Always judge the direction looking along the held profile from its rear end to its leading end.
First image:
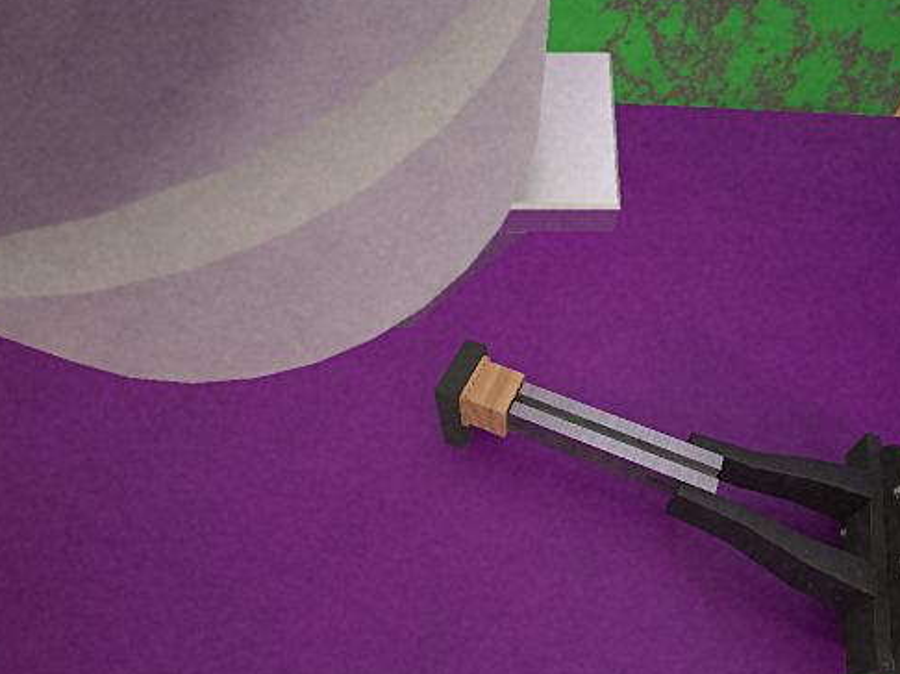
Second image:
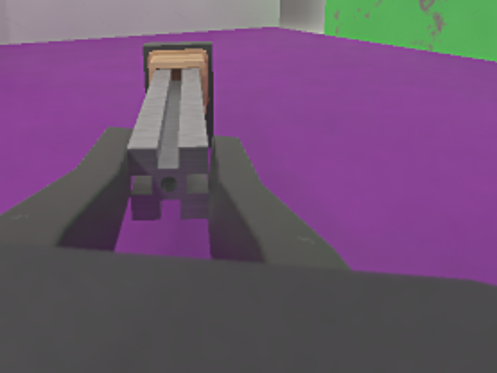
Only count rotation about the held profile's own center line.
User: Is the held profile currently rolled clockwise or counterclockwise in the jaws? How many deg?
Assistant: Counterclockwise, 7°

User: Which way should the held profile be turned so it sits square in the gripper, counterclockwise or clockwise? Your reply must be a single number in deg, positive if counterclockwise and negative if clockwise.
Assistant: -7
